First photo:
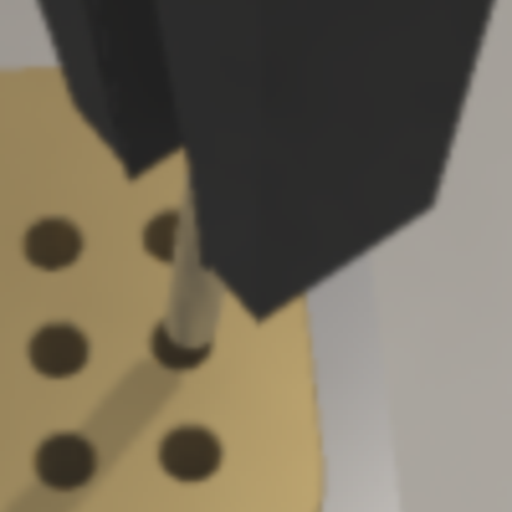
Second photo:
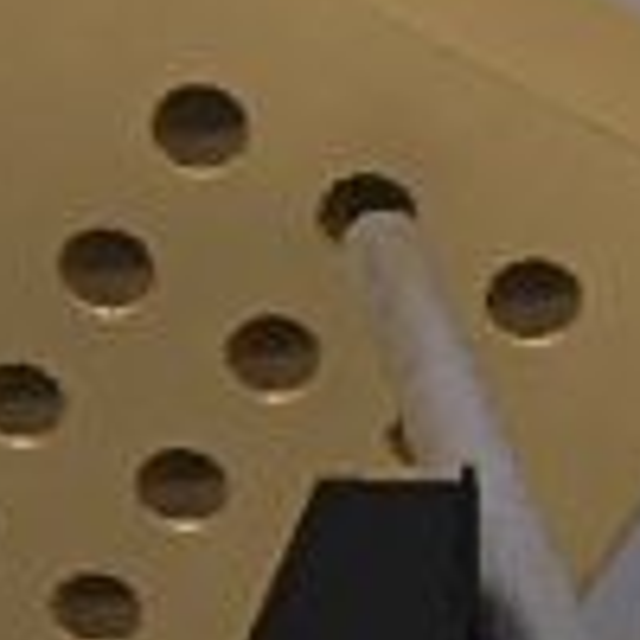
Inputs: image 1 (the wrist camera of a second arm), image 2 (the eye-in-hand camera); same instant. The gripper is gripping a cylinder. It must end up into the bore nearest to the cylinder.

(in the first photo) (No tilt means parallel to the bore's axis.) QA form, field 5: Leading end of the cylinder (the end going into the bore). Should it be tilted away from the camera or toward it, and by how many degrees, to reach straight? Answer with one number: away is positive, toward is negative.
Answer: -11°
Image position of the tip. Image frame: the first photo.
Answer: [191, 322]
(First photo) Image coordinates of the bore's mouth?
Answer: [180, 341]
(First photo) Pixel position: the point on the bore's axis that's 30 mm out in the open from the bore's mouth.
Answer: [185, 135]
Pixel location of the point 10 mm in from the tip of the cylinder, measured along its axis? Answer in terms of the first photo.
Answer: [198, 279]
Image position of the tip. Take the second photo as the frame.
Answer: [383, 244]
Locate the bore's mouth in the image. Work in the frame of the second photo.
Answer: [367, 219]
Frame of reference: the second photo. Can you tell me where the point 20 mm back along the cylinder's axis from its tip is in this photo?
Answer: [456, 439]
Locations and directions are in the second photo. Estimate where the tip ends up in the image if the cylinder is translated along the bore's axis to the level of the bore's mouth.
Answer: [384, 213]
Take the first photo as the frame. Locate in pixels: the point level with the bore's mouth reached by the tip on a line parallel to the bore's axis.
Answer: [190, 347]
